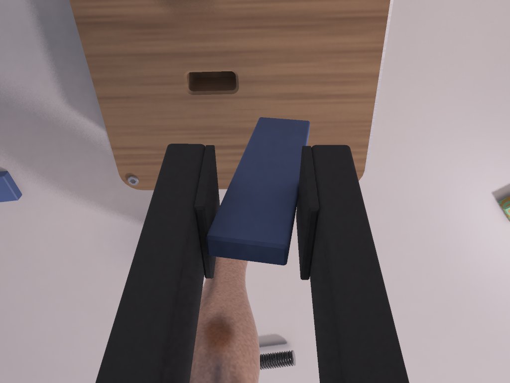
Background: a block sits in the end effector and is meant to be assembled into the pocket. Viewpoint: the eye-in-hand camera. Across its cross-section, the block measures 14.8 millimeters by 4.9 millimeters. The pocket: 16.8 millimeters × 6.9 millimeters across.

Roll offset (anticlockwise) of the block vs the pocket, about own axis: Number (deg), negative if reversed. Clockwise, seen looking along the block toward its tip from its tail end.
-1.8
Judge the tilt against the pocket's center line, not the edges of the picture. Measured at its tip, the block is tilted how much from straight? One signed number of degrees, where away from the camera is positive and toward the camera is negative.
+2.6°
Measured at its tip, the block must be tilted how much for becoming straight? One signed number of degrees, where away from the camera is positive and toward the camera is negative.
-2.6°
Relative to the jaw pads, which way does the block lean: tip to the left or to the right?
Right
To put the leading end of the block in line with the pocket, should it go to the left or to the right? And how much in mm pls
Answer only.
Left, 24.2 mm
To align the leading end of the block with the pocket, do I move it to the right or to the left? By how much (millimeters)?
Left, 24.2 mm
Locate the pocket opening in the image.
(211, 82)
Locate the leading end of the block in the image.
(284, 126)
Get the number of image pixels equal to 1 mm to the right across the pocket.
2.9
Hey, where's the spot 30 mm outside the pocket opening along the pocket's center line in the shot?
(199, 123)
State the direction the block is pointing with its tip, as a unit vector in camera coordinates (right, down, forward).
[0.18, -0.54, 0.82]
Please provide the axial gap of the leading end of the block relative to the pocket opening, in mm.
27.0 mm
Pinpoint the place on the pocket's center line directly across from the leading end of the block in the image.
(201, 118)
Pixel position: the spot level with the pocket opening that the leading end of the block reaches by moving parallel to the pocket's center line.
(281, 89)
